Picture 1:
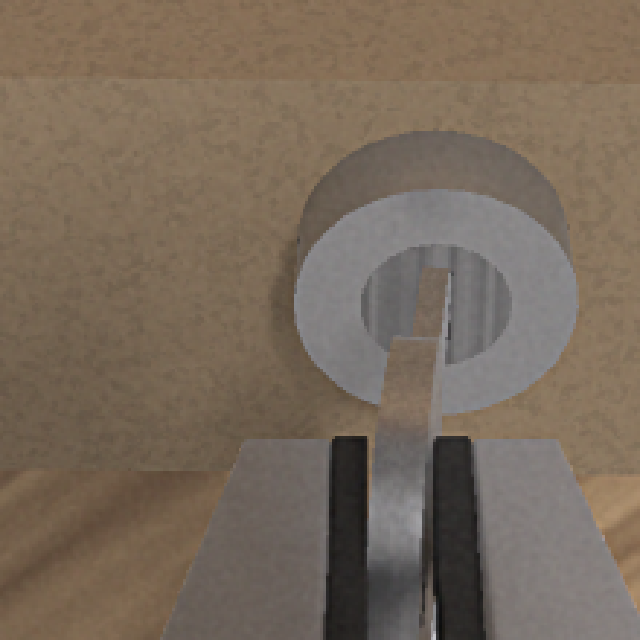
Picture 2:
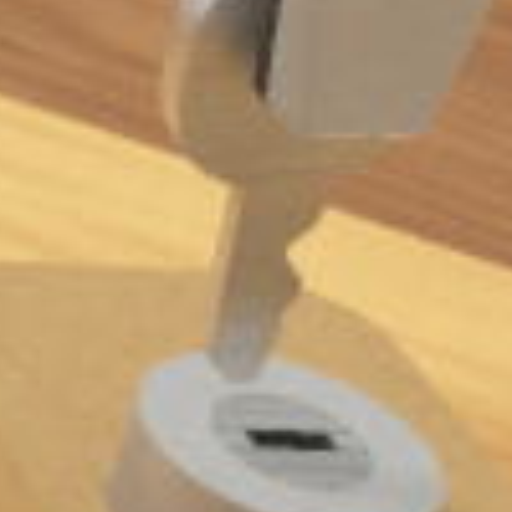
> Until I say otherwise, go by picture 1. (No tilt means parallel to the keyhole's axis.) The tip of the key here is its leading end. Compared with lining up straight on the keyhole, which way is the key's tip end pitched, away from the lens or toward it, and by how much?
Away from the lens, 11.0°

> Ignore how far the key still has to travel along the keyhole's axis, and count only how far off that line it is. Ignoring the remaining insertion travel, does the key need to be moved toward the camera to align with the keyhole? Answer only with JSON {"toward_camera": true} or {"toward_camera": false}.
{"toward_camera": false}

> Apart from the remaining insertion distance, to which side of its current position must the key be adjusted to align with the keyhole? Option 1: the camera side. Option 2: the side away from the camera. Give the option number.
2

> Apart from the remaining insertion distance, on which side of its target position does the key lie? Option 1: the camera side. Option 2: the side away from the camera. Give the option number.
1

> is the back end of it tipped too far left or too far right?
left
